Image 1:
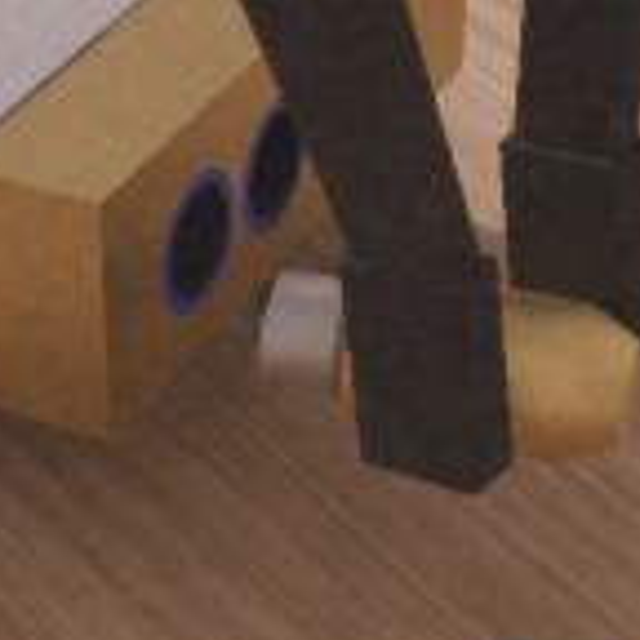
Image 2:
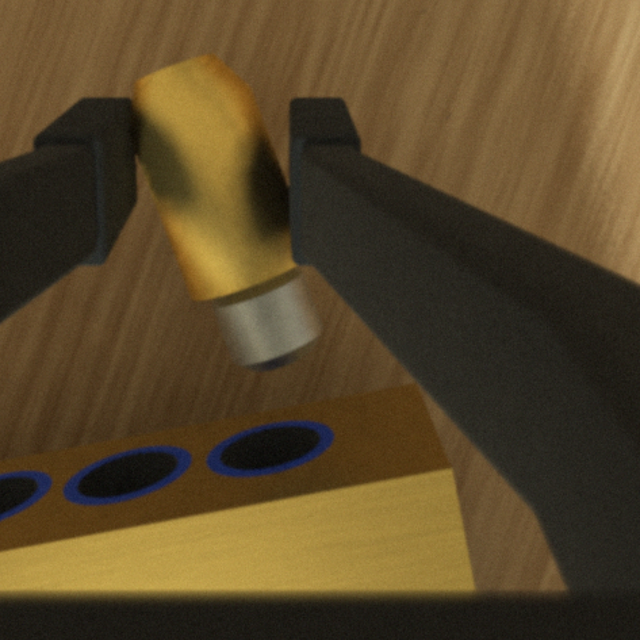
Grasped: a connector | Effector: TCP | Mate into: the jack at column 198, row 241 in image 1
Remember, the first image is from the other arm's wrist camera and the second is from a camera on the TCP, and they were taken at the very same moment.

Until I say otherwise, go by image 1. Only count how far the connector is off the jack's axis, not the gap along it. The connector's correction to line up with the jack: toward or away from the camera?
Toward
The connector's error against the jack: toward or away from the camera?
Away
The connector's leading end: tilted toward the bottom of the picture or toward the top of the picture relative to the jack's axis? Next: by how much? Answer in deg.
down, 4°
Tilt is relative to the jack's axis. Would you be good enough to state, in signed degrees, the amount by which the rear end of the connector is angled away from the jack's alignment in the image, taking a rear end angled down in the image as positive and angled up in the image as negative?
-4°
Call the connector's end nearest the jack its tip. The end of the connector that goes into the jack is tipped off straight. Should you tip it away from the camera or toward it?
away
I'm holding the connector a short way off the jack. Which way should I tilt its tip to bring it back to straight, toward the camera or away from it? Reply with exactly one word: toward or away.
away
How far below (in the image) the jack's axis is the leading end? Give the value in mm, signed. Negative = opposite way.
7.9
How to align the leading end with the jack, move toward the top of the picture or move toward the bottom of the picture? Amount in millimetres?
up, 7.9 mm
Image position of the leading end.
(260, 323)
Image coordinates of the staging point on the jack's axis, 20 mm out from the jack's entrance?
(336, 279)
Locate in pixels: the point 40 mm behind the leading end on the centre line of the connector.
(563, 382)
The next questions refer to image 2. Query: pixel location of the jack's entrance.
(270, 447)
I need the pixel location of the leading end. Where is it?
(283, 357)
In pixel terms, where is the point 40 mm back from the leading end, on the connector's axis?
(193, 120)
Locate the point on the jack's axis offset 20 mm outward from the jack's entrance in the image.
(244, 319)
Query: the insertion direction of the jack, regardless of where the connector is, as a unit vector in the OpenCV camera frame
[0.19, 0.98, 0.05]
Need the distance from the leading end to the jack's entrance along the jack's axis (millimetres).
11.2 mm
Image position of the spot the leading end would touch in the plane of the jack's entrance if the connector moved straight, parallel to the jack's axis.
(296, 425)
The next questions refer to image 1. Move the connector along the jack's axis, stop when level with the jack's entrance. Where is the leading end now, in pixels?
(184, 302)
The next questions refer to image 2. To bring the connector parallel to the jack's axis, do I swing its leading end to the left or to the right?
left
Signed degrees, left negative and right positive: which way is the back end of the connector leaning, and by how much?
-9°
